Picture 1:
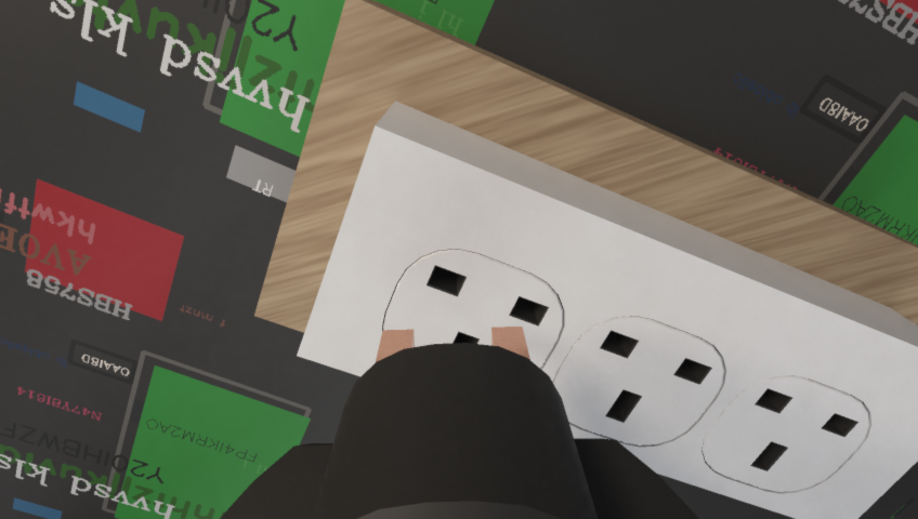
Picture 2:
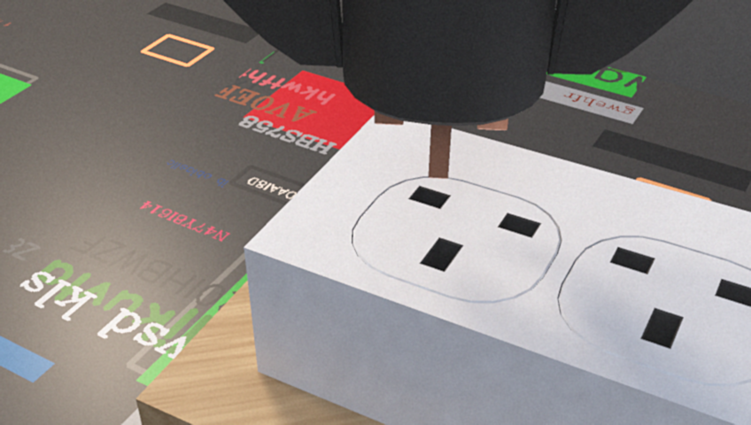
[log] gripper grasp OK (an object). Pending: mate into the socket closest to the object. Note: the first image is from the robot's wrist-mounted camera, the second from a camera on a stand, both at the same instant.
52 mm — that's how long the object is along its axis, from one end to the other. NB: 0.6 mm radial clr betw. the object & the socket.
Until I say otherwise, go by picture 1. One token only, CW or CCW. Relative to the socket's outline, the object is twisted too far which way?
CCW

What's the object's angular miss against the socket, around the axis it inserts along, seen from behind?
24 degrees counterclockwise

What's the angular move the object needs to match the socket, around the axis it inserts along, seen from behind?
24 degrees clockwise

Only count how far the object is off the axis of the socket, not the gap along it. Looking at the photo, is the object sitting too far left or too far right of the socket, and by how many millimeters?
Too far left, 4.5 mm

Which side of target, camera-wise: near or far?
Near.

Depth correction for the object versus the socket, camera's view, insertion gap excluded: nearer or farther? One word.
farther
